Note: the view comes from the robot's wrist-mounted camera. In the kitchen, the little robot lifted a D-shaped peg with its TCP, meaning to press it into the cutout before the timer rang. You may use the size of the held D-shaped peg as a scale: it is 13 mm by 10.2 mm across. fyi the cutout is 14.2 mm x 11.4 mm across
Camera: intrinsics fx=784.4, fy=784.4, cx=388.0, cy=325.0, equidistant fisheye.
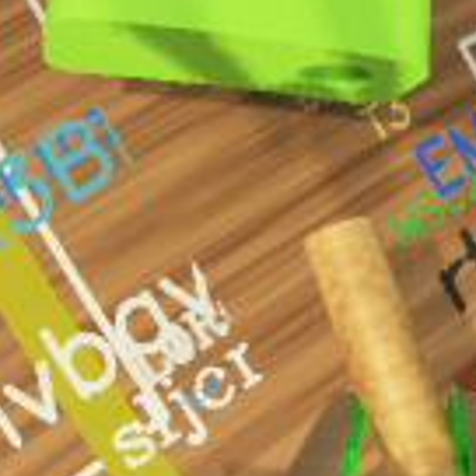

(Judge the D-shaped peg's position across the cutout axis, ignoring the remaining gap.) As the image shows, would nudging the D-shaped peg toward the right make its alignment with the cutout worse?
Yes
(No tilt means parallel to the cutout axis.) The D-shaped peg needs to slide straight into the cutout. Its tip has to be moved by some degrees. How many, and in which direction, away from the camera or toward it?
5.7 degrees, toward the camera.
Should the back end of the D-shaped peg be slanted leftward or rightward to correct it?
It should be slanted leftward.
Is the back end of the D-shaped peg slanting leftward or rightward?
It slants rightward.
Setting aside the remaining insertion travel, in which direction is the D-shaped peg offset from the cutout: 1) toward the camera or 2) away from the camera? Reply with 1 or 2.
1
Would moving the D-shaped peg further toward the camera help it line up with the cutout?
No
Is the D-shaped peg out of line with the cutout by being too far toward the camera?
Yes
